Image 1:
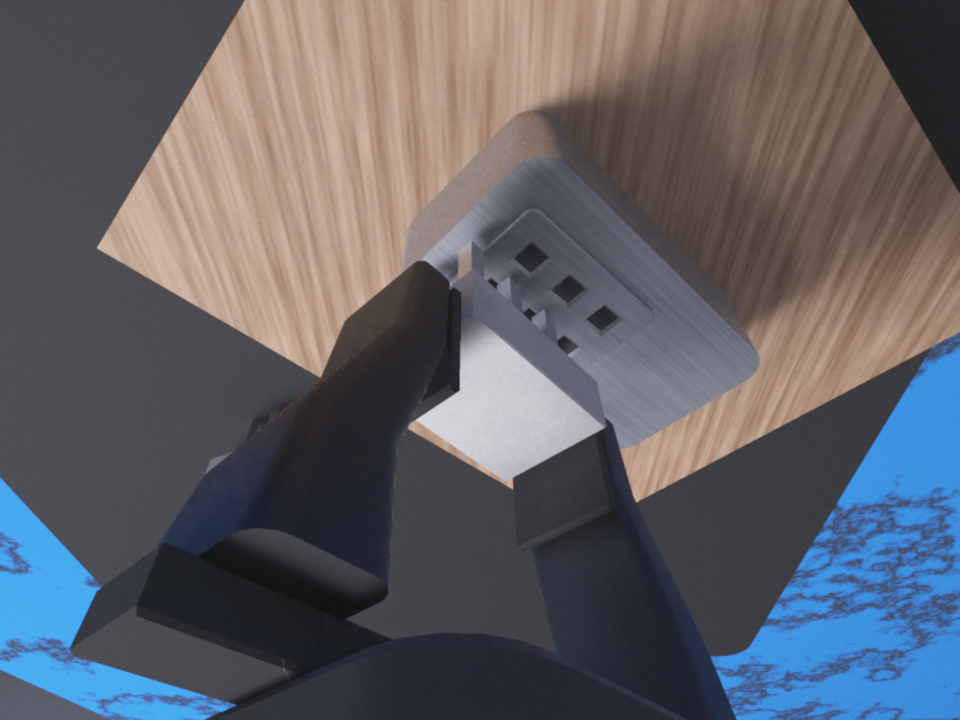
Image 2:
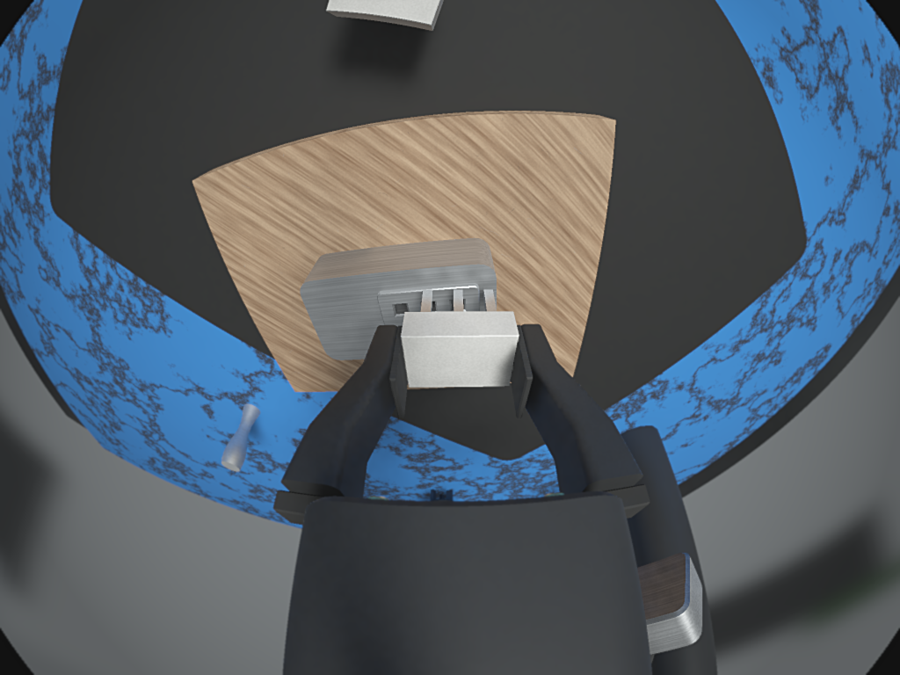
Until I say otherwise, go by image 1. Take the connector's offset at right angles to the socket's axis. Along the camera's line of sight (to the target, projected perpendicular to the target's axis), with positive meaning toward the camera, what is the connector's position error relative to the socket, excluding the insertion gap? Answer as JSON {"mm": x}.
{"mm": 4.6}
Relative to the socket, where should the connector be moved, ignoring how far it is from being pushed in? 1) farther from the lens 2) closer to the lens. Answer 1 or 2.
1
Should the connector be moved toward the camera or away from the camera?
away from the camera
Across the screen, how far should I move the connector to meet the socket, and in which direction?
13.3 mm to the right
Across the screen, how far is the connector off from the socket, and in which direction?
13.3 mm to the left
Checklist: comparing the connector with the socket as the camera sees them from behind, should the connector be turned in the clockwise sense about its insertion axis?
No
